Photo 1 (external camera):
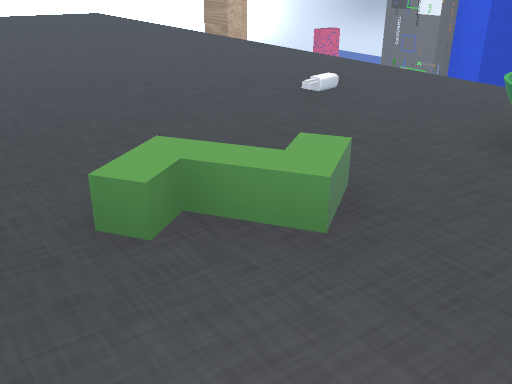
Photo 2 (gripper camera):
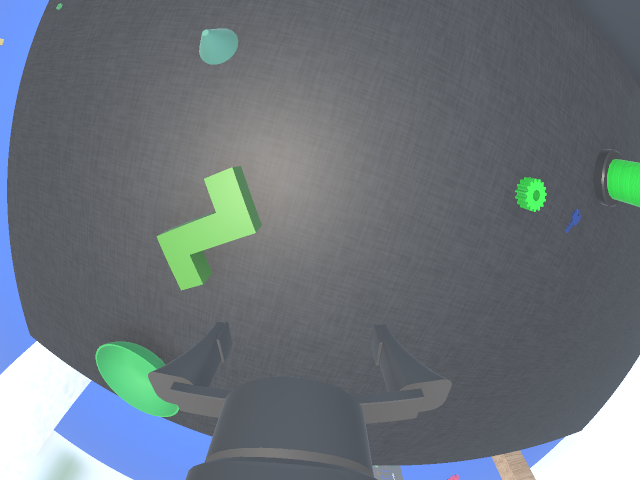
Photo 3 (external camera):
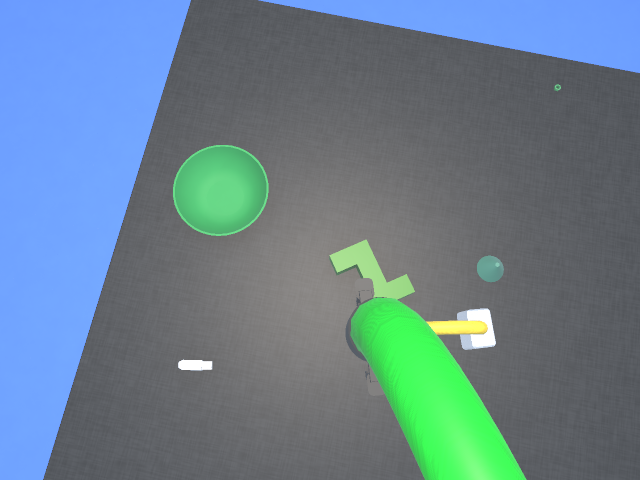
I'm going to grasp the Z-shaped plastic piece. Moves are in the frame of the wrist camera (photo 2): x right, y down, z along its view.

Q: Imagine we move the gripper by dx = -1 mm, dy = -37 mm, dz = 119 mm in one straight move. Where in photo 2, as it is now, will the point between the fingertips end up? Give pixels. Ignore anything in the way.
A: [307, 258]

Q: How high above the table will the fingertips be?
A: 11 mm

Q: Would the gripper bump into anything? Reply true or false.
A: false

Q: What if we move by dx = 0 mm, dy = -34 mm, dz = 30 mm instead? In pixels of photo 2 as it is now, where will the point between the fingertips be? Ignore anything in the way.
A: [302, 273]

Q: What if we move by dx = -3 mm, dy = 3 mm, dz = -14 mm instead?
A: [293, 351]
